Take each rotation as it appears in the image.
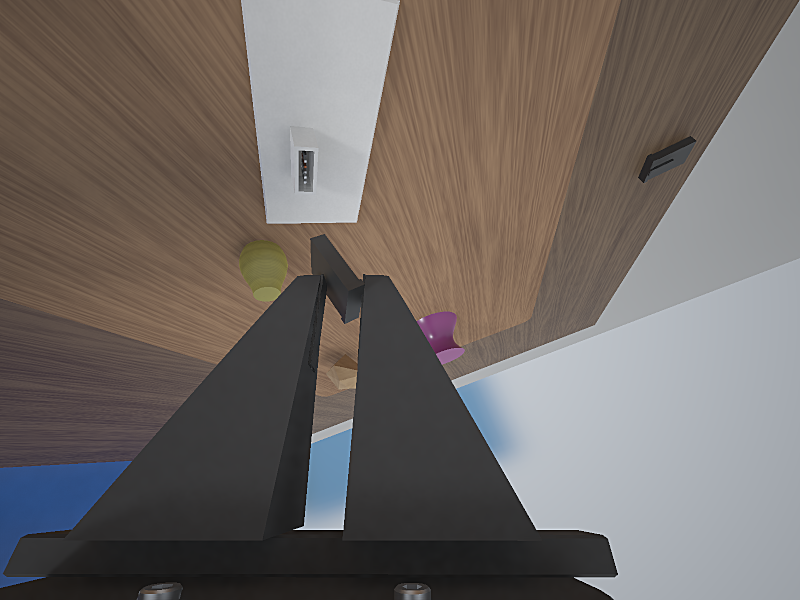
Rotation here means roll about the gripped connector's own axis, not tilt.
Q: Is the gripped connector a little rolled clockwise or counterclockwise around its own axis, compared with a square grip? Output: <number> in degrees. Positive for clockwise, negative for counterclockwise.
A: +13.6

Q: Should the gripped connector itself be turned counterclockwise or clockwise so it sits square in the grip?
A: counterclockwise
